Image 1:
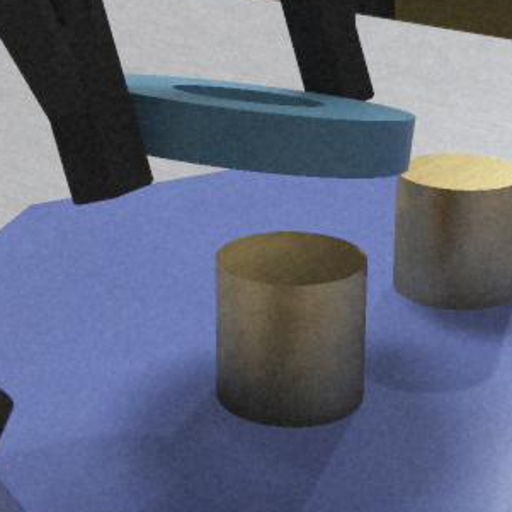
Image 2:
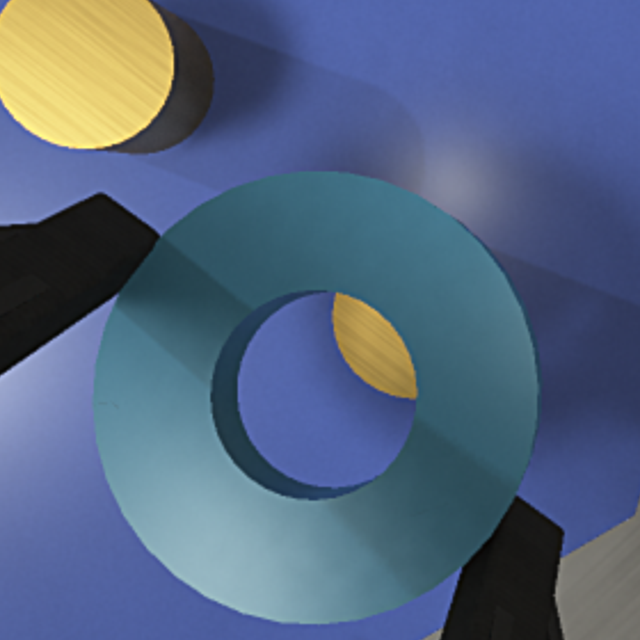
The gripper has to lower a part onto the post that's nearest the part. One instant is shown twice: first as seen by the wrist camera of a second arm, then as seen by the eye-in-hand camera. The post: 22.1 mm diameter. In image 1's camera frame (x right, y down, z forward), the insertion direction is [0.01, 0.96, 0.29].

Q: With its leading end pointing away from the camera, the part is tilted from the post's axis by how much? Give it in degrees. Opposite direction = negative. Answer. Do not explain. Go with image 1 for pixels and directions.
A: -9.4
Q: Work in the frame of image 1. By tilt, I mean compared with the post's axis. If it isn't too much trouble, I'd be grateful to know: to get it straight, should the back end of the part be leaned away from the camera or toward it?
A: Toward
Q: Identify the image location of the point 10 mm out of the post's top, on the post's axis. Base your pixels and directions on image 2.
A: (415, 326)
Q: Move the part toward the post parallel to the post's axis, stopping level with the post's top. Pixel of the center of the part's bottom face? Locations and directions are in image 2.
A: (345, 367)
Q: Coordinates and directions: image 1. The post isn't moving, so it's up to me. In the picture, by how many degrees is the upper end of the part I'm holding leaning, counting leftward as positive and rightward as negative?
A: -6.7°
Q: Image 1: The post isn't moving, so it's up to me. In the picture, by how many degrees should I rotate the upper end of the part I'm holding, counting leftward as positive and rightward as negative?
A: 6.7°
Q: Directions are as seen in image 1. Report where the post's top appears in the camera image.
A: (291, 257)
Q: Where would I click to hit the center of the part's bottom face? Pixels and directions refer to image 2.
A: (333, 389)
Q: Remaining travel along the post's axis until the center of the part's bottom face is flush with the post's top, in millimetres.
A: 13.9 mm
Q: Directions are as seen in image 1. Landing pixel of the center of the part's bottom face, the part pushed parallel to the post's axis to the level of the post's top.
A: (242, 235)
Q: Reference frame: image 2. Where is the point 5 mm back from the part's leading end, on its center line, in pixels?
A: (320, 392)
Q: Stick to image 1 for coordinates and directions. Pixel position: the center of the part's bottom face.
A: (242, 148)
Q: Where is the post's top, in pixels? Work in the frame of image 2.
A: (417, 316)
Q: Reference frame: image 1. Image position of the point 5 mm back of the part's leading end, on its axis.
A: (246, 115)
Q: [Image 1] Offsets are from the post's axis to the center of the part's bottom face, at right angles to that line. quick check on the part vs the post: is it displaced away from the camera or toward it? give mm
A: away from the camera, 9.1 mm
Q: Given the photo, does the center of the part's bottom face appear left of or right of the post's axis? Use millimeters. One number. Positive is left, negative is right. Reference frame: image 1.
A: 7.3
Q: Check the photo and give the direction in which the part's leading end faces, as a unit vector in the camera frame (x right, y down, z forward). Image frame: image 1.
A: [-0.11, 0.98, 0.13]
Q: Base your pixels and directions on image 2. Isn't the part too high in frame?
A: No
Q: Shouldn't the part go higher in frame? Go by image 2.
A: Yes
